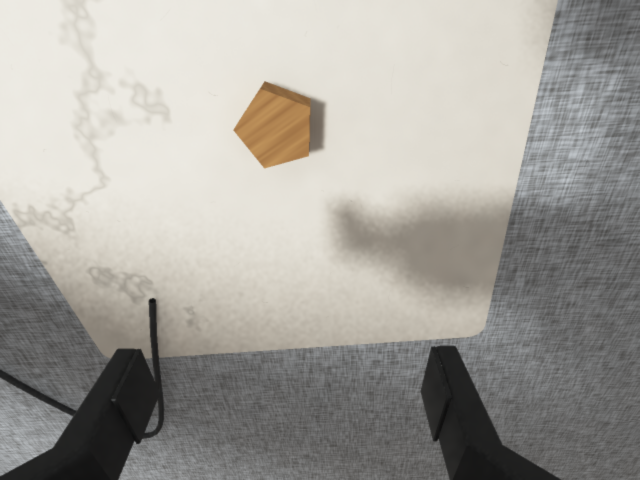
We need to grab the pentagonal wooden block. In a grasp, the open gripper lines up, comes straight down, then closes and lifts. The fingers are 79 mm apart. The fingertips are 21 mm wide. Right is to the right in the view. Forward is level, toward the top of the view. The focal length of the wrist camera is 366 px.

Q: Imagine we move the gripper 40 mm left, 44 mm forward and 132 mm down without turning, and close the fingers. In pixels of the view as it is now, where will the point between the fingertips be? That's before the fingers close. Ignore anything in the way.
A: (224, 99)

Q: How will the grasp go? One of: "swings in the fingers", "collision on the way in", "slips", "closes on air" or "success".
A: collision on the way in

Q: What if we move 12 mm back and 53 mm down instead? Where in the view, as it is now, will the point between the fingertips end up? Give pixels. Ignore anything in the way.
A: (298, 281)

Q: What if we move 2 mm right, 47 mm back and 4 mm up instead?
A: (299, 465)

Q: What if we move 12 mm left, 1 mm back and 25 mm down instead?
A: (259, 312)

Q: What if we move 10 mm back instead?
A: (289, 391)

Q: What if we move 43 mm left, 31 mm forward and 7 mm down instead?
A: (116, 271)

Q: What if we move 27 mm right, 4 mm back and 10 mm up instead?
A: (384, 410)

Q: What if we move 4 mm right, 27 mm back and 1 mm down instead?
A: (304, 419)
